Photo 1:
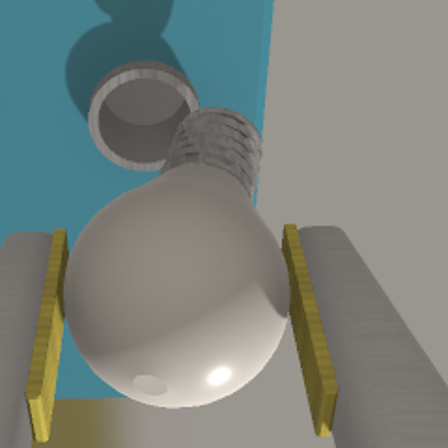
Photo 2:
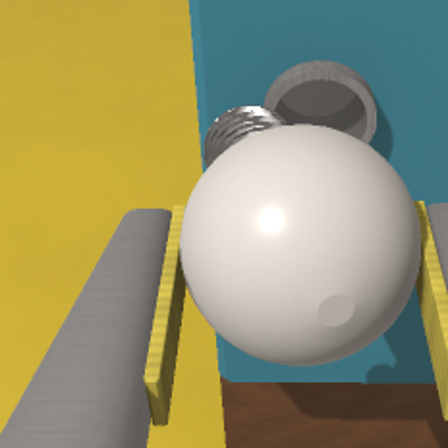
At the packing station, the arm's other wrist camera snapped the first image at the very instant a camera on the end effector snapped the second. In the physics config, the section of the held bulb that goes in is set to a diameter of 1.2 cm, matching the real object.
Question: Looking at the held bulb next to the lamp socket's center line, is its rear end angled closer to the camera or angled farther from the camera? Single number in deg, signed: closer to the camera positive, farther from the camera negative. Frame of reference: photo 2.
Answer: 11
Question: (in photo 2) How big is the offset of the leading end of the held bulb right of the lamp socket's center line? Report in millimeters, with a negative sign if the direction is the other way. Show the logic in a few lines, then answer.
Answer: Leading end at (246, 146), lamp socket at (319, 121)
Gap along the axis ≈ 6.1 mm
Pushed straight in, it lands at (248, 121)
Its miss has a component of 71.1 px left
Scale that way ≈ 7.34 px/mm
Offset = 71.1 / 7.34 = 9.7 mm
Final answer: -9.7
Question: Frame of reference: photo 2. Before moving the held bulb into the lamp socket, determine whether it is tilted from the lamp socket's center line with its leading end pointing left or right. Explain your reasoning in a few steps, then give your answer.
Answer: Leading end at (246, 146)
30 mm back along its center line: (309, 262)
If it were straight, that would be at (233, 311)
The difference has a component of 75.6 px right
At about 10.13 px/mm, that's 75.6 / 10.13 = 7.5 mm
Its rear end leans asin(7.5 / 30) = 14° that way, so its leading end points left
Final answer: Left
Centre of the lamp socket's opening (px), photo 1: (144, 122)
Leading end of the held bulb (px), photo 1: (219, 142)
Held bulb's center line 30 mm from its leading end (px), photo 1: (169, 318)
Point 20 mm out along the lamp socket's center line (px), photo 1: (146, 199)
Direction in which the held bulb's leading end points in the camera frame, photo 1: [0.22, -0.71, 0.67]
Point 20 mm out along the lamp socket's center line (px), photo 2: (324, 212)
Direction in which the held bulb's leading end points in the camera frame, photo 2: [-0.25, -0.46, 0.85]
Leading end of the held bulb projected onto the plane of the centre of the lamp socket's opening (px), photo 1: (215, 121)
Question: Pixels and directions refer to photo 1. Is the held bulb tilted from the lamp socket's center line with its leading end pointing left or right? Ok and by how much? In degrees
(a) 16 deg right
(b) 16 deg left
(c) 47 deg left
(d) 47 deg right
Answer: a
